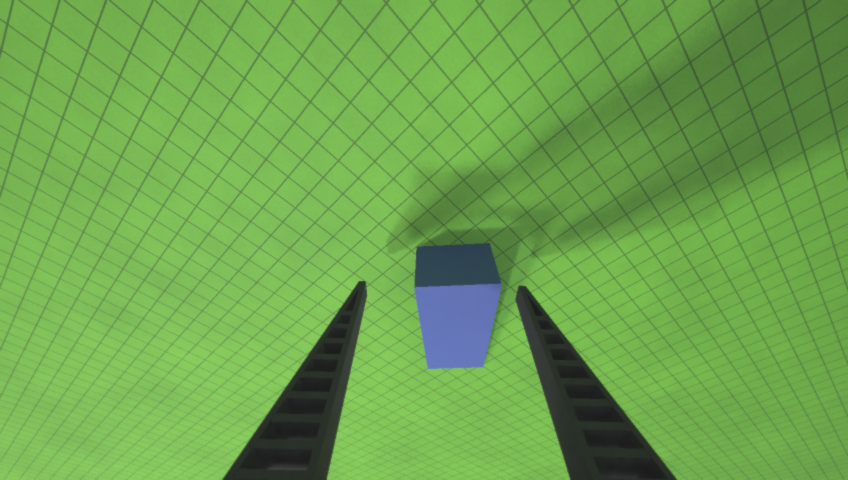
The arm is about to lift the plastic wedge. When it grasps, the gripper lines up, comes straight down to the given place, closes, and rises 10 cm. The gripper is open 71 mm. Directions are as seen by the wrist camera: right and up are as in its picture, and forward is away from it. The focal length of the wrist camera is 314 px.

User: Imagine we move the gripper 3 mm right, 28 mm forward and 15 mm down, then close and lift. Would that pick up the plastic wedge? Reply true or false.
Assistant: true

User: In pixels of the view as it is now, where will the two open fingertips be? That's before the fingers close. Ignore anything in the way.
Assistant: [381, 307] and [508, 310]

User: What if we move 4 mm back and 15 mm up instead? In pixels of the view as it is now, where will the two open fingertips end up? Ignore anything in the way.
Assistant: [365, 257] and [519, 261]

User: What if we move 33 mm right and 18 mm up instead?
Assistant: [436, 249] and [586, 254]

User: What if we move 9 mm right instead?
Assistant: [384, 288] and [535, 292]
